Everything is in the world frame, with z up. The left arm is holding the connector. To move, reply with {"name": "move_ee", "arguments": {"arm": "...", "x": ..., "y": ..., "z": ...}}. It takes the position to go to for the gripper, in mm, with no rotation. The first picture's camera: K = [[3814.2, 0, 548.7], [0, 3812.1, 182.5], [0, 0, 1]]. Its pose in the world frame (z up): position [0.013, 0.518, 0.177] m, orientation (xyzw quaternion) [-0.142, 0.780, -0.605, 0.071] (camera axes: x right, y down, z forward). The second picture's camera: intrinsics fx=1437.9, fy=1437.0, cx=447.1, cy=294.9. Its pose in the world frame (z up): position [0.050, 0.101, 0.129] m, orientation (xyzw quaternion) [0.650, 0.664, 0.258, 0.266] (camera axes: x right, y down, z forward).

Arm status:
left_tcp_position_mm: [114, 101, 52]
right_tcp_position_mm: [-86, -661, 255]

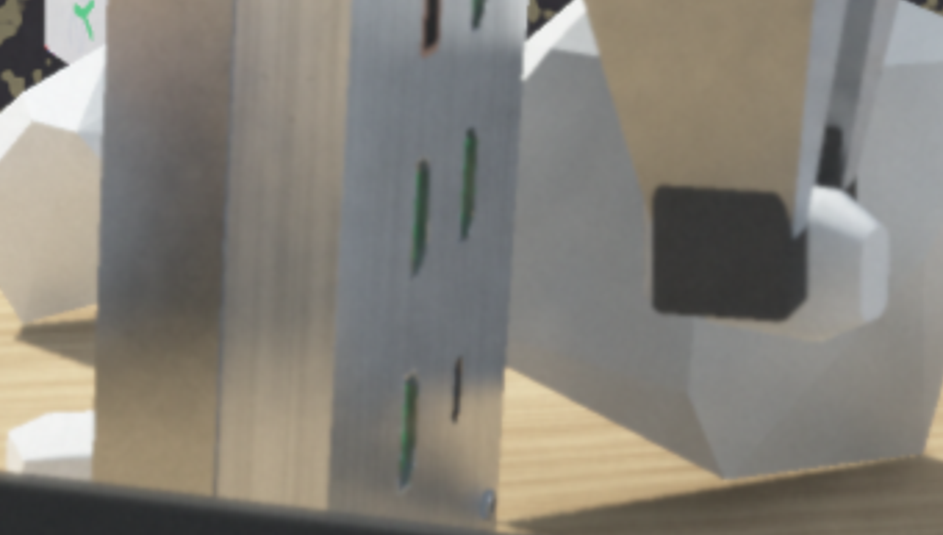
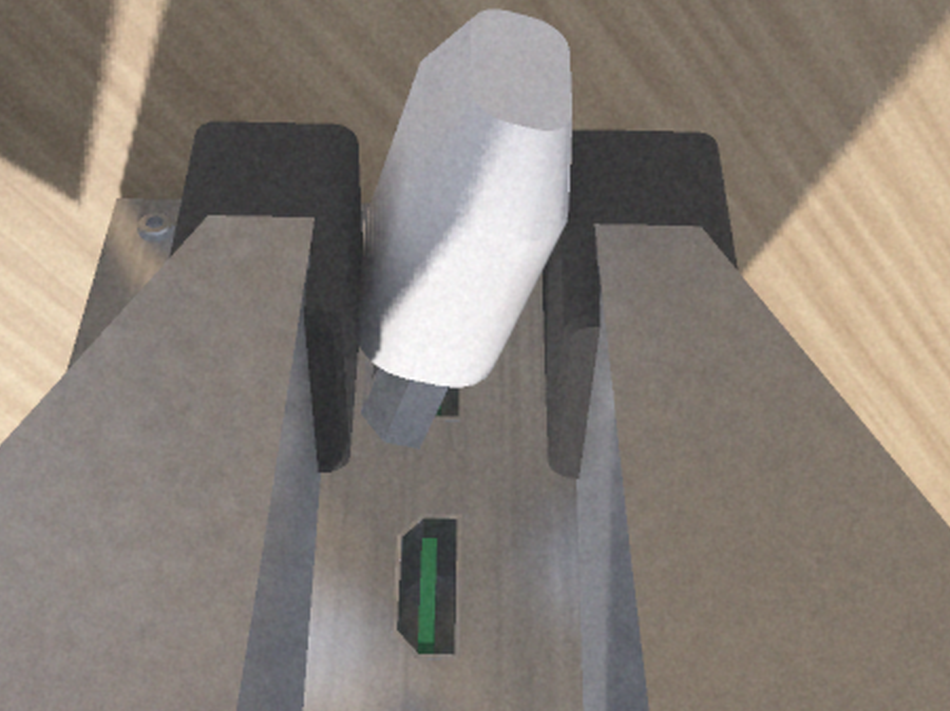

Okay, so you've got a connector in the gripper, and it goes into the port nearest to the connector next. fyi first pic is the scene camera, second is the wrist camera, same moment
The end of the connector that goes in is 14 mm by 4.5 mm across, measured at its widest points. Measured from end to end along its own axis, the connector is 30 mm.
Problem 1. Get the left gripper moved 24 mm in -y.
{"name": "move_ee", "arguments": {"arm": "left", "x": 114, "y": 77, "z": 52}}
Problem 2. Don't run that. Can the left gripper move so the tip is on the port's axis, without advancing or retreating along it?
{"name": "move_ee", "arguments": {"arm": "left", "x": 114, "y": 104, "z": 51}}
